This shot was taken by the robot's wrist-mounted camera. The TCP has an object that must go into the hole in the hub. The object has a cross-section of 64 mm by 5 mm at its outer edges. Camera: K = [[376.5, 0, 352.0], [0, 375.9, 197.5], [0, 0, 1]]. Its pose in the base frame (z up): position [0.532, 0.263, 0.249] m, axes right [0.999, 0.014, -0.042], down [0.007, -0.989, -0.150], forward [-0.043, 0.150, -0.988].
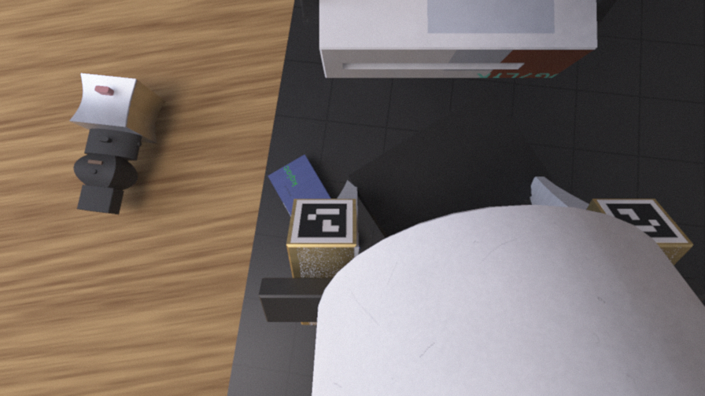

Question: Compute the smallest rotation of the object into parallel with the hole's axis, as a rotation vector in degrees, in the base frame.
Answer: [-1, 4, -33]
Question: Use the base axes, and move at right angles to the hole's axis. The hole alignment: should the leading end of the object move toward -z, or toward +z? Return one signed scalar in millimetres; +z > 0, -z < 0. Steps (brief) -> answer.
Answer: Move to the right ≈ 4.3 mm, along [0.99, -0.01, 0.15]
Move away from the viewer ≈ 0.8 mm, along [0.15, 0.12, -0.98]
z: 4.3 × 0.15 + 0.8 × -0.98 = -0.1 mm
Answer: -0.1
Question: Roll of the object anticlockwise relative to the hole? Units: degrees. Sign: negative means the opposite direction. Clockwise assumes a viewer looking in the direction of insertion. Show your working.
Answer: Across its leading end, its midline runs from (346, 177) to (486, 89)
Matched to the hole, that would run from (345, 179) to (493, 83)
So it's rolled about 11° clockwise
Answer: -11
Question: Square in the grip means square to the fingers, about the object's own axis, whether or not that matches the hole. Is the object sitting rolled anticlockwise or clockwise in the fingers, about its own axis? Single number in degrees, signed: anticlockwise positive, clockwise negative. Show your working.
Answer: Across its leading end, its midline runs from (346, 177) to (486, 89)
Square in the fingers, that would run from (345, 179) to (493, 83)
So it's rolled about 11° clockwise
Answer: -11
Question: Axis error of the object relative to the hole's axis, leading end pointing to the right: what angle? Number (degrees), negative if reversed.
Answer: -32
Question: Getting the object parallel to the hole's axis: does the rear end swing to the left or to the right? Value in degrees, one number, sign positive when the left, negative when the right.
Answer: +32
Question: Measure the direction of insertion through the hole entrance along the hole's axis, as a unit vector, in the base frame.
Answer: [-0.01, 0.99, 0.12]
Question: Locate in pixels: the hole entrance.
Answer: (431, 66)
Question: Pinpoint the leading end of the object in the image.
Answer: (420, 130)
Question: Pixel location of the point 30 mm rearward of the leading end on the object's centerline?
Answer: (466, 200)
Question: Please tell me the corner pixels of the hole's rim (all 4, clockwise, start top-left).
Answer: (342, 63), (524, 63), (517, 69), (342, 69)
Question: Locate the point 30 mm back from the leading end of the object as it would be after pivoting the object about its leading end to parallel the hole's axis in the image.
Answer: (420, 214)
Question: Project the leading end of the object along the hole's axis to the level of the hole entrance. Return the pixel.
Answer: (419, 66)
